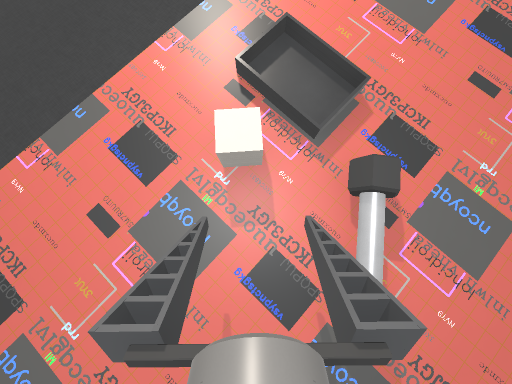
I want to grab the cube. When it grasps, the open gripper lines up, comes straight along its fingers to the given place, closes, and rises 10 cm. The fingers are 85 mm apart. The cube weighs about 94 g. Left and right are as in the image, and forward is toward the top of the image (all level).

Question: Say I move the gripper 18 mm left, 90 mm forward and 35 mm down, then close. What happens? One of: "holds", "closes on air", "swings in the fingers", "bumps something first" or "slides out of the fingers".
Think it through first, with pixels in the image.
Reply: Open fingertips: (203, 141) and (278, 140)
Their height above the table: 23 mm
Way in: clear.
The fingers overlap it by 33 mm from their tips.
Width at the pads: 48 mm
Once gripped, the pads press on it head-on.
Weight: about 94 g
Center of mass: (240, 139)
The pads can hold that.
Answer: holds
